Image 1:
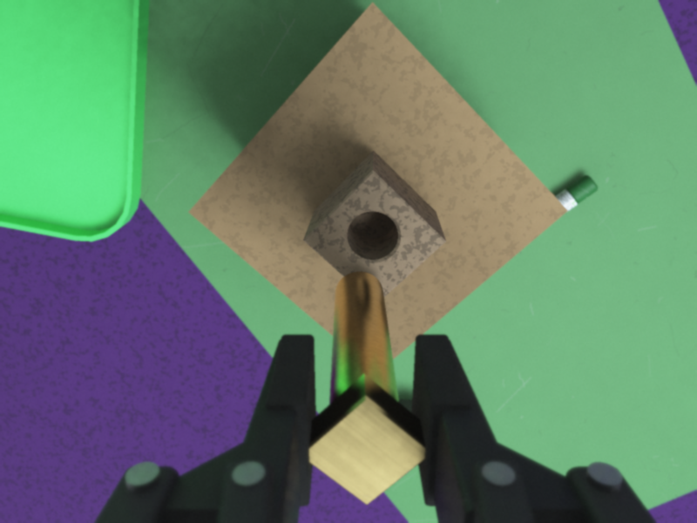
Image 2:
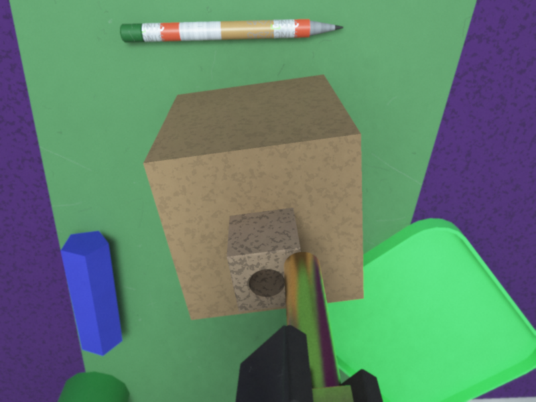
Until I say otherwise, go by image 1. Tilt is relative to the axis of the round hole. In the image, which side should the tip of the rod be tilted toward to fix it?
Right
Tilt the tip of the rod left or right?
Right
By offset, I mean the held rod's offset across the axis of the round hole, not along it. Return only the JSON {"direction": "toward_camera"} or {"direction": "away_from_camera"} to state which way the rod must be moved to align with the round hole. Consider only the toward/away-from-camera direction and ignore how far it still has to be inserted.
{"direction": "toward_camera"}
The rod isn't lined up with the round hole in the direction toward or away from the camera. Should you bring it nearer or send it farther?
Nearer
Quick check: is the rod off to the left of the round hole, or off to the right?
It's off to the left.
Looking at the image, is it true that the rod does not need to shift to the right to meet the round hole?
No
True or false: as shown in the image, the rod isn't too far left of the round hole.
False
